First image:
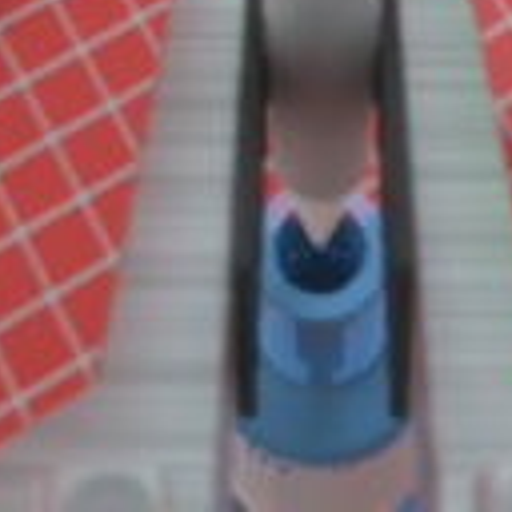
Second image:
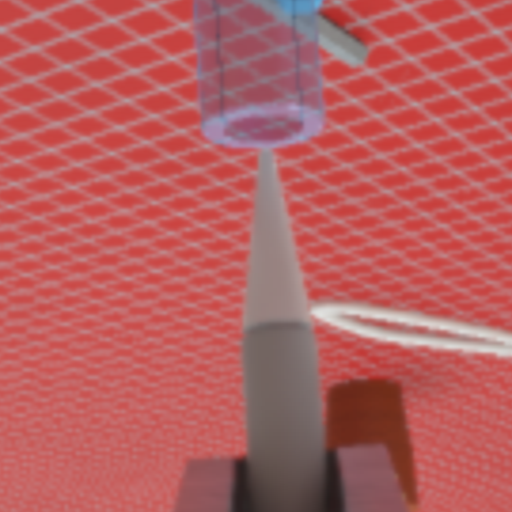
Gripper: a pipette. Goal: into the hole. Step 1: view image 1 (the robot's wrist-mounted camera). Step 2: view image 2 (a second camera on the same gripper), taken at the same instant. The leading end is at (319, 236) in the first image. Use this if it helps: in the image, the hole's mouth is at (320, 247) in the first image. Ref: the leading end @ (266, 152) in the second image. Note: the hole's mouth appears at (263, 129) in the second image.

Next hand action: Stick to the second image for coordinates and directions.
It's lined up and straight, so slide it straight in.
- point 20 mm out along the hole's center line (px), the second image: (276, 304)
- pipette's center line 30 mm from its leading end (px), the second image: (283, 420)
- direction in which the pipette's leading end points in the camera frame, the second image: [-0.07, -0.97, 0.22]
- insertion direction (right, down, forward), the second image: [-0.08, -0.97, 0.21]
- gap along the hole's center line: 2.7 mm
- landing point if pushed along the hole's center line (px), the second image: (264, 129)
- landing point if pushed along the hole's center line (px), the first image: (319, 245)
